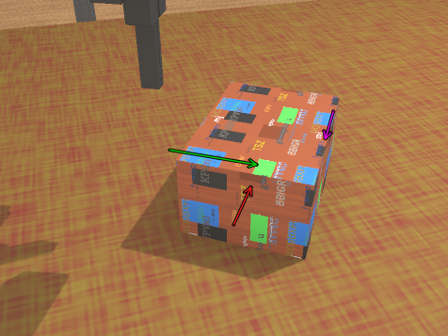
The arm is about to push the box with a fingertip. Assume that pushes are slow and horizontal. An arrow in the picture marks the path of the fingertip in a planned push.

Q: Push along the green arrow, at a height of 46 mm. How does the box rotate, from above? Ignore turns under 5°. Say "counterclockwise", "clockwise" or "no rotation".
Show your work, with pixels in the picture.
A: The push goes from (169, 149) to (256, 164).
In the picture, it goes mostly right.
The center of mass is at (264, 160). Projected to the push's height, it's at (264, 152).
The push's line passes below the center of mass.
Pushing right, below the center of mass, turns it counterclockwise.
Answer: counterclockwise
